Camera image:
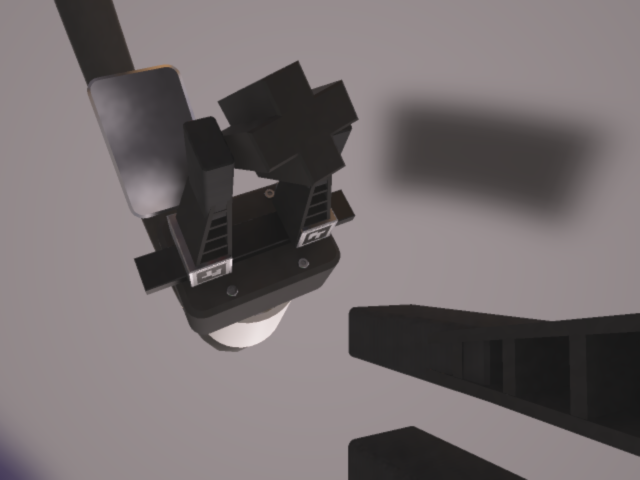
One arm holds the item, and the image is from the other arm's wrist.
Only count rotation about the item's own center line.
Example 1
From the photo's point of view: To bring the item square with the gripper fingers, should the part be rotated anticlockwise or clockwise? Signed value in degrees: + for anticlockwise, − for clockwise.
-13

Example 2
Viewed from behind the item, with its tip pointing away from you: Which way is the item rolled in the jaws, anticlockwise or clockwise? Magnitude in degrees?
Clockwise, 13 degrees

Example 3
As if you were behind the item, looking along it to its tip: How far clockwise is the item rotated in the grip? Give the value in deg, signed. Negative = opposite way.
13
